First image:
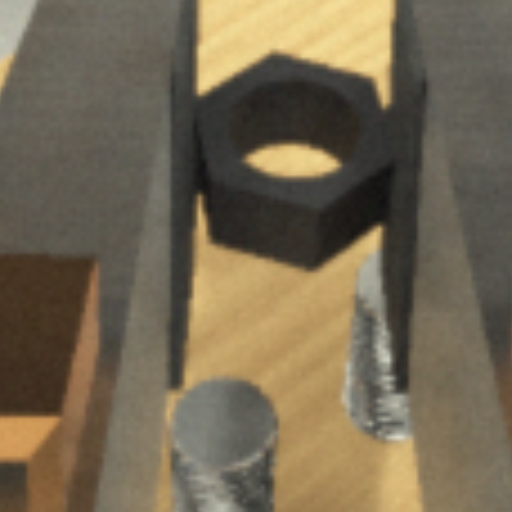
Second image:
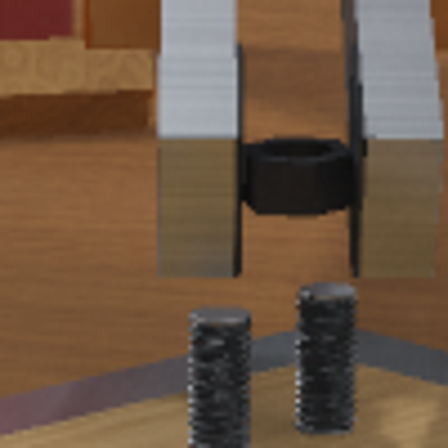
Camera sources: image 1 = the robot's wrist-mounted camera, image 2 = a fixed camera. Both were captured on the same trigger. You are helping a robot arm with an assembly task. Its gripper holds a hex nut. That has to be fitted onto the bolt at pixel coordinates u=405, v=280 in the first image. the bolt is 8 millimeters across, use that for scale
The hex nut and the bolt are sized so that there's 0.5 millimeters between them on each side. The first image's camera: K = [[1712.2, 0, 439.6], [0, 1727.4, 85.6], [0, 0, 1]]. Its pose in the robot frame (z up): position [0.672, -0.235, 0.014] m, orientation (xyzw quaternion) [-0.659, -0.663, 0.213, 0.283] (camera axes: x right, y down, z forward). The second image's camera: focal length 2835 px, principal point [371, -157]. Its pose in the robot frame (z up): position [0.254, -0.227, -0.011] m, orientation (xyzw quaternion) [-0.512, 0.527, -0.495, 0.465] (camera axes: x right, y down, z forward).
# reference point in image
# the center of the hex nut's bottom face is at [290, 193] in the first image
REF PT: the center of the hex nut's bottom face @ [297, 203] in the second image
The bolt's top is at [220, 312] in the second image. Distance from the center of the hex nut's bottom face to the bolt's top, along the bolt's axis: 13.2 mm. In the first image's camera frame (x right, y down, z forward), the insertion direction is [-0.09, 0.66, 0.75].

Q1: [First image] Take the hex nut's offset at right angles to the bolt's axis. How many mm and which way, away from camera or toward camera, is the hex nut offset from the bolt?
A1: 3 mm toward the camera.

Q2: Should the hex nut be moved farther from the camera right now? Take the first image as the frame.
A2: Yes
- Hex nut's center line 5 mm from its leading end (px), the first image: [294, 145]
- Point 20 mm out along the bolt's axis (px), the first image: [428, 112]
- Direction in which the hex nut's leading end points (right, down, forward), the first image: [-0.11, 0.70, 0.71]
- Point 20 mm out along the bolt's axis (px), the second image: [222, 151]
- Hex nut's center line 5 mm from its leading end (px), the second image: [297, 163]
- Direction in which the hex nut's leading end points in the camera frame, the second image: [-0.01, 0.99, 0.13]
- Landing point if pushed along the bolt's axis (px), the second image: [295, 309]
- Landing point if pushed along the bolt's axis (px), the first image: [285, 300]
